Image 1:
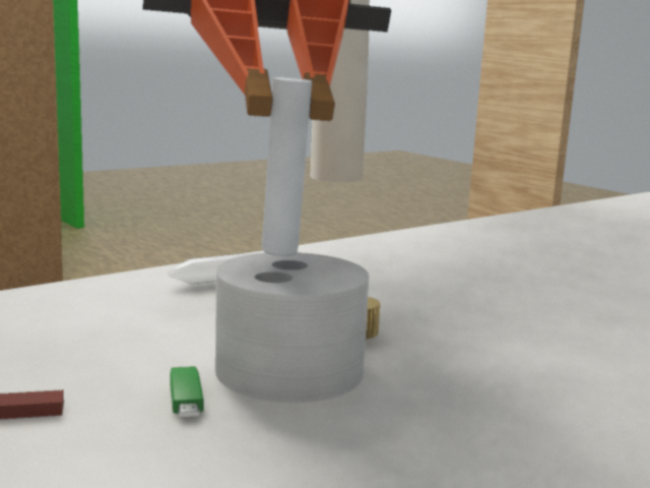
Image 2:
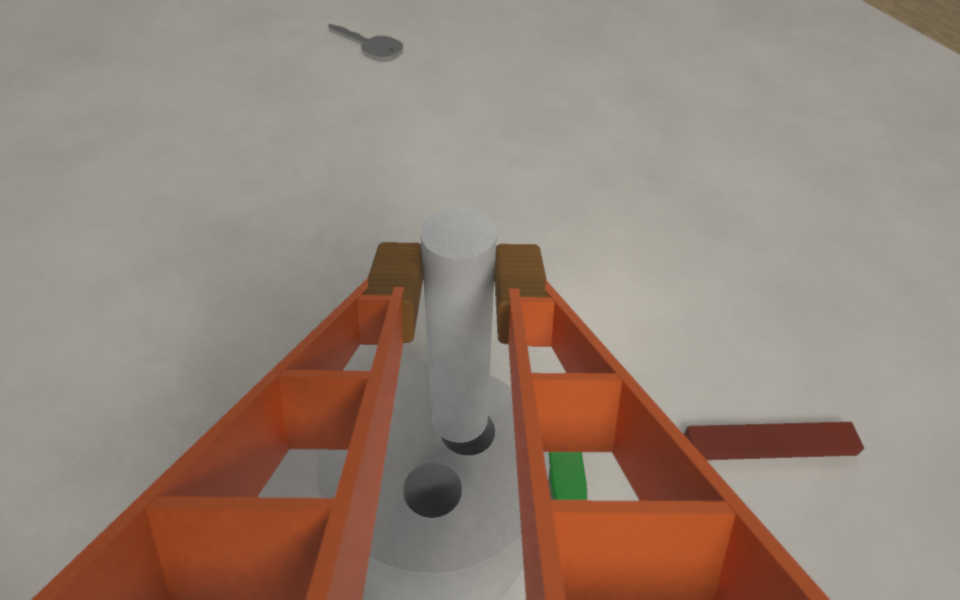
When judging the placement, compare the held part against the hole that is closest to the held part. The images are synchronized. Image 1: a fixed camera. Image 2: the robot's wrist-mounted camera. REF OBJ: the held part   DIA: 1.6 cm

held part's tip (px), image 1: (279, 251)
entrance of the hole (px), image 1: (273, 277)
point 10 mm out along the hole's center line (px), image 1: (274, 255)
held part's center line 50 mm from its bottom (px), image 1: (288, 137)
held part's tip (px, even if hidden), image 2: (460, 419)
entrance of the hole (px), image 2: (467, 430)
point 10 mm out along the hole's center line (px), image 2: (469, 413)
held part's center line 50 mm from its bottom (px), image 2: (459, 306)
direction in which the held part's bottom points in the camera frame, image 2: [-0.02, 0.66, 0.75]
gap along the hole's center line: 11 mm
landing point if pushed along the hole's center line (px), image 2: (458, 438)
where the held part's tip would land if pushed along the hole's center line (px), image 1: (278, 275)
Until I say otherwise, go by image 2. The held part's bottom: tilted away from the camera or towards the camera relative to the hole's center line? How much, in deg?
towards, 1 degree
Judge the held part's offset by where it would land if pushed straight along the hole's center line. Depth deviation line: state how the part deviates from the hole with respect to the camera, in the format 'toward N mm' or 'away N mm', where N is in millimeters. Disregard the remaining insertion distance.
toward 3 mm
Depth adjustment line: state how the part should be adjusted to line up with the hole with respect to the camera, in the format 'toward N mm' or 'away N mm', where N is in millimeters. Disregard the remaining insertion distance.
away 3 mm
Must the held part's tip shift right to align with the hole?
yes
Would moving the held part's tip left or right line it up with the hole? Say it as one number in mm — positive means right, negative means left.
3
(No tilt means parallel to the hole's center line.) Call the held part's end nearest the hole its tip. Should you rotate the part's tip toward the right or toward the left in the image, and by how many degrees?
Toward the left, 2°
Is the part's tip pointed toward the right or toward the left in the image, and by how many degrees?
Toward the right, 2°
